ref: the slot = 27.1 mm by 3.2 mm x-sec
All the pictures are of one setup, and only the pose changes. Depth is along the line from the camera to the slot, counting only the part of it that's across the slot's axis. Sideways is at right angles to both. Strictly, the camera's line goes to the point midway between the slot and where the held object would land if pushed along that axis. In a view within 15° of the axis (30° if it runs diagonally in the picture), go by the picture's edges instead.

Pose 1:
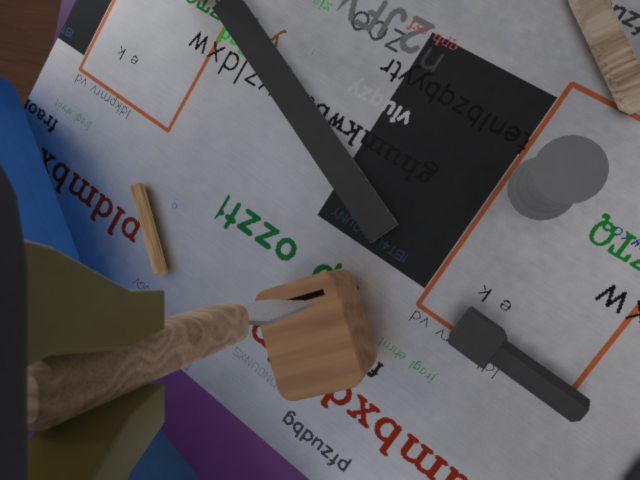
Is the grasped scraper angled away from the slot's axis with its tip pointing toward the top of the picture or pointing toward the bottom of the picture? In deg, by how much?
0°
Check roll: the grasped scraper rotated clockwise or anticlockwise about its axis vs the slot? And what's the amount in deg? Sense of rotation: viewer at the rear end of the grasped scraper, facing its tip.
Clockwise, 17°
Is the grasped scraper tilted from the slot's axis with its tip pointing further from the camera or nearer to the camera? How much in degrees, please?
0°
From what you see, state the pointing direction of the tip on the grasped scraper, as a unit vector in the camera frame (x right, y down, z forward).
[0.29, 0.00, 0.96]

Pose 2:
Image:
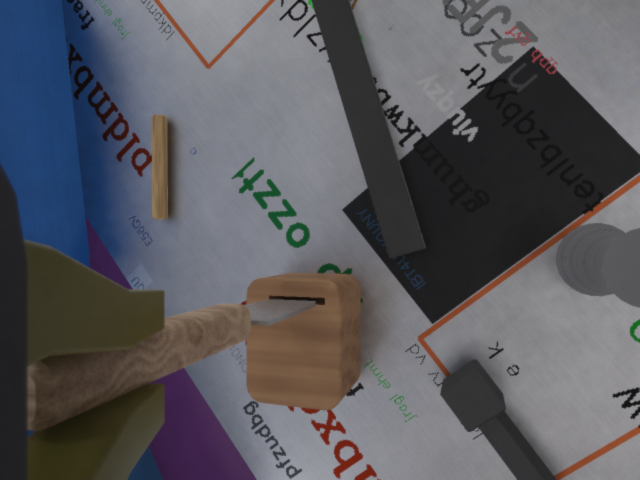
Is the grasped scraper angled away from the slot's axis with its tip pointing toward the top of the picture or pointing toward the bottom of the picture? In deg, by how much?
0°
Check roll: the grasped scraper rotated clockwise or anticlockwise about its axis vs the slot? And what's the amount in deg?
0°
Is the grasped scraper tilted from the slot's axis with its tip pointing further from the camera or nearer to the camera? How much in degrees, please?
0°
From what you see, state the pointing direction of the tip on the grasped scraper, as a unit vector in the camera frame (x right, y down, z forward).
[0.31, 0.00, 0.95]

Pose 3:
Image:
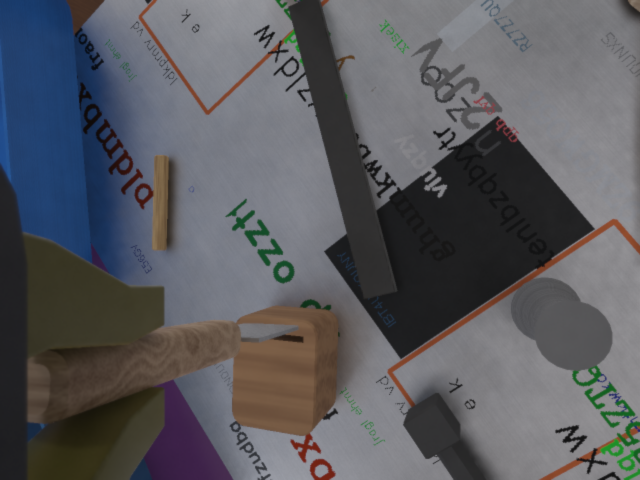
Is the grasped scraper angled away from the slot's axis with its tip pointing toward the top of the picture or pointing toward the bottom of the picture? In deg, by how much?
Down, 3°
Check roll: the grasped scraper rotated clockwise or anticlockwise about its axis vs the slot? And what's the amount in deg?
Anticlockwise, 2°
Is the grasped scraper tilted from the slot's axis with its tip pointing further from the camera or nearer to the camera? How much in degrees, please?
Further, 7°
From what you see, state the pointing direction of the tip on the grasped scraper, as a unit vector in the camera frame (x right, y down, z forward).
[0.23, 0.10, 0.97]

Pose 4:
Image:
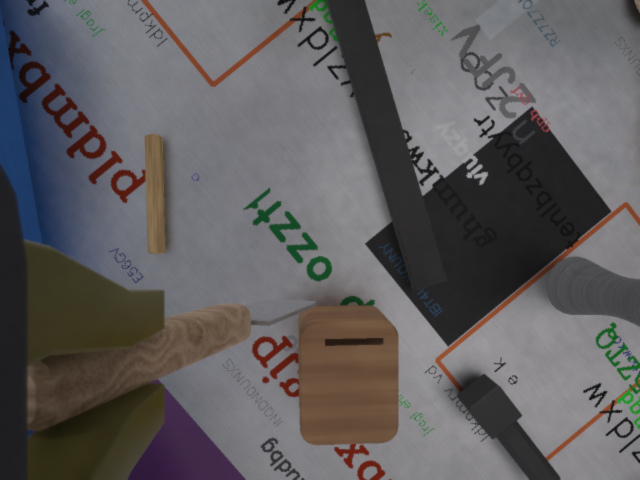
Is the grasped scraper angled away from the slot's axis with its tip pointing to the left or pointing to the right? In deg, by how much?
Right, 21°
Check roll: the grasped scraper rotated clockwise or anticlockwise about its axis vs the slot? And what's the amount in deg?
0°
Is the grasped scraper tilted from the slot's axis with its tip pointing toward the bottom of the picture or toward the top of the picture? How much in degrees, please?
Down, 3°
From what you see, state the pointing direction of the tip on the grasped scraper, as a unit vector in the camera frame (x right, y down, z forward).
[0.31, 0.00, 0.95]

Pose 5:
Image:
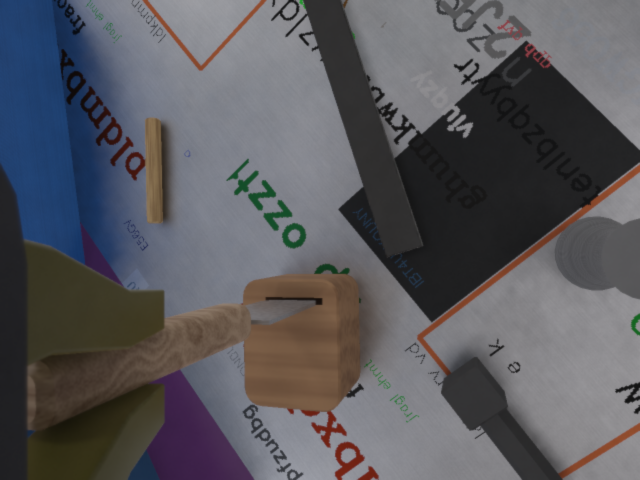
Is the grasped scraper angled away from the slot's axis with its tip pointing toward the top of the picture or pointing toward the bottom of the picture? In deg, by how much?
0°
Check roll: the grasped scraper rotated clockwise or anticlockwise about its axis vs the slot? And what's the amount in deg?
0°
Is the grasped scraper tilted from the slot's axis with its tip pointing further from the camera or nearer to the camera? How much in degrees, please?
0°
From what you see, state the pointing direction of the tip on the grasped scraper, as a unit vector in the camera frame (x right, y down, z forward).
[0.31, 0.00, 0.95]

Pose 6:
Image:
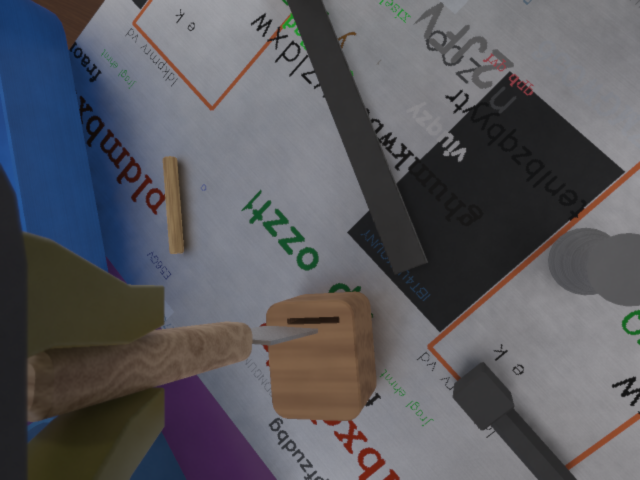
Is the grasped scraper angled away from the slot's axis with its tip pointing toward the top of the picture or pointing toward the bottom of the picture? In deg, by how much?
Down, 6°
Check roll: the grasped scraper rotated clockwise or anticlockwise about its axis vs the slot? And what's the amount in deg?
Clockwise, 5°
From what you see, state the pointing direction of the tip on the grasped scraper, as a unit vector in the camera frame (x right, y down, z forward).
[0.32, 0.10, 0.94]

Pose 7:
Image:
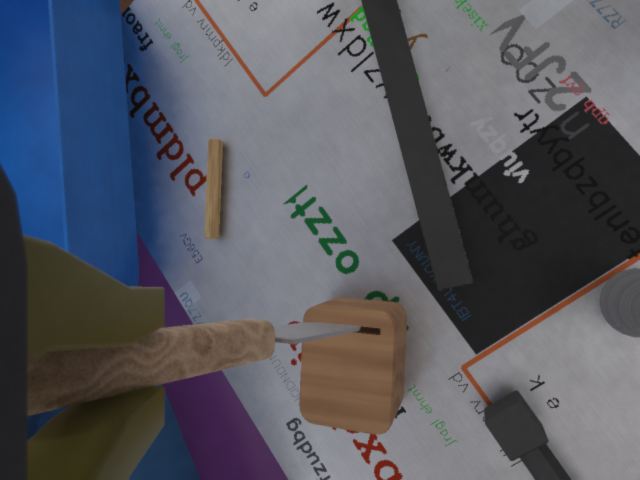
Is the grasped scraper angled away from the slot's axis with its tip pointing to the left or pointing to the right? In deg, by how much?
Right, 12°
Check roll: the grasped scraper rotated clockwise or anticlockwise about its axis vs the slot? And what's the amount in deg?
Anticlockwise, 2°
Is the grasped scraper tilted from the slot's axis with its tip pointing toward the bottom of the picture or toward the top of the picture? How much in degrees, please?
Down, 4°
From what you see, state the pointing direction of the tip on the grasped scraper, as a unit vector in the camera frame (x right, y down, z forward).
[0.50, 0.08, 0.86]

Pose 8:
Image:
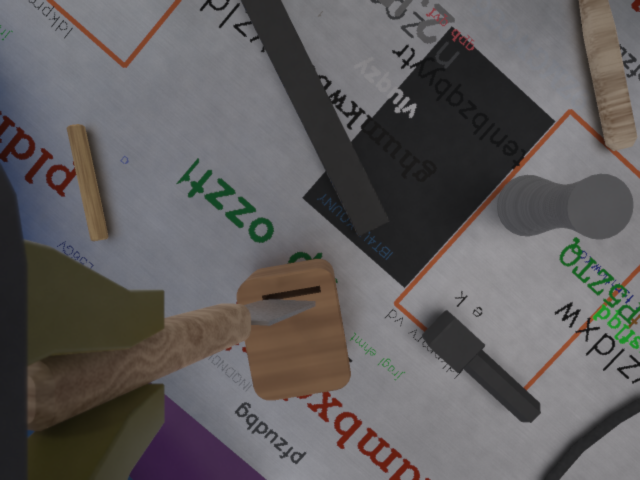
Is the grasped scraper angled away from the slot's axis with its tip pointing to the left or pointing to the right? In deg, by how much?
Right, 17°
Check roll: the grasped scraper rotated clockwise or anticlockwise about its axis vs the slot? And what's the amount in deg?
Clockwise, 9°
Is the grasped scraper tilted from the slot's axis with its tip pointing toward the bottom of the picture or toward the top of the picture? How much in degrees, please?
Down, 4°
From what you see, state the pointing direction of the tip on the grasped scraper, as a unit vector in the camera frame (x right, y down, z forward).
[0.31, 0.00, 0.95]
